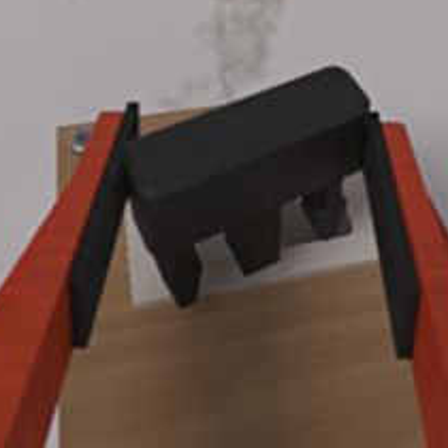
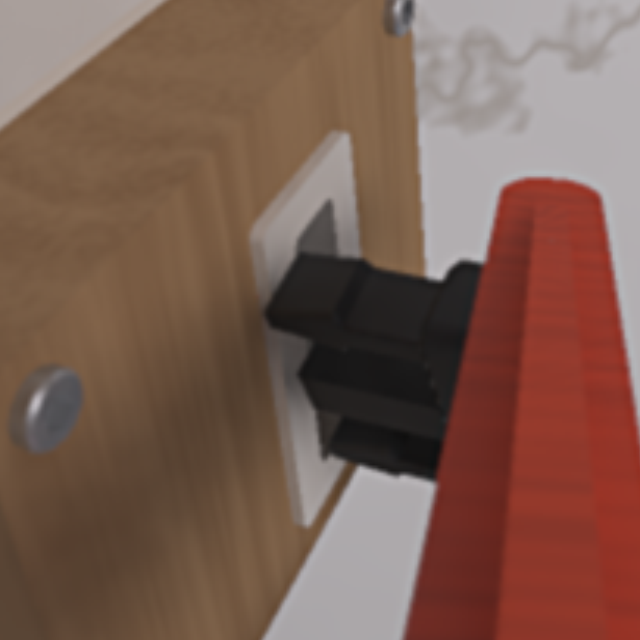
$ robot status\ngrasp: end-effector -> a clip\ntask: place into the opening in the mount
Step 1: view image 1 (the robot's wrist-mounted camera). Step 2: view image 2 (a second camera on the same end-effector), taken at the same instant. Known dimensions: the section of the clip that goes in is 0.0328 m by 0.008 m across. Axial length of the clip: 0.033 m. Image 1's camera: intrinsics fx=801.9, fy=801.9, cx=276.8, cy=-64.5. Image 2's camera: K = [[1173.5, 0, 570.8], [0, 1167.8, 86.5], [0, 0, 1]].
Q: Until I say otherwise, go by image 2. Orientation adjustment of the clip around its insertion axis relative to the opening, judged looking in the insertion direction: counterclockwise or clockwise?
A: clockwise
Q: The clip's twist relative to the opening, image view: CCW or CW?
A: CCW
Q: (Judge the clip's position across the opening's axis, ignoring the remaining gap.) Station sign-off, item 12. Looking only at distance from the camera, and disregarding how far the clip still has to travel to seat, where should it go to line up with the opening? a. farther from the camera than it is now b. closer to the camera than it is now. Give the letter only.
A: a
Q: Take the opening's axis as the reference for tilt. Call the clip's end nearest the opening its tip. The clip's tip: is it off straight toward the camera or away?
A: Away, by 3°.
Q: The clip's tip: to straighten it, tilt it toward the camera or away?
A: Toward, by 3°.
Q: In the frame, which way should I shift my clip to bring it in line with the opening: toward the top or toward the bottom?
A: top
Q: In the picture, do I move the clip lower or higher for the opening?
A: Move it higher in the picture.
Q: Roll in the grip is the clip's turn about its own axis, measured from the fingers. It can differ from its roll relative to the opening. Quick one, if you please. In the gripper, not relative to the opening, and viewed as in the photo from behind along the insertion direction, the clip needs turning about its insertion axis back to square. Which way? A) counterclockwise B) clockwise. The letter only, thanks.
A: B
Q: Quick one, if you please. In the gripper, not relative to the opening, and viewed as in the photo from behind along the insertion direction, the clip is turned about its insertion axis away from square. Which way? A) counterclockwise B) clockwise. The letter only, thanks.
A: A
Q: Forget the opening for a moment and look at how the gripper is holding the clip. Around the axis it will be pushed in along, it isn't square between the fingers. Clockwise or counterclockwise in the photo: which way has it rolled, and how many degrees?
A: counterclockwise, 28 degrees
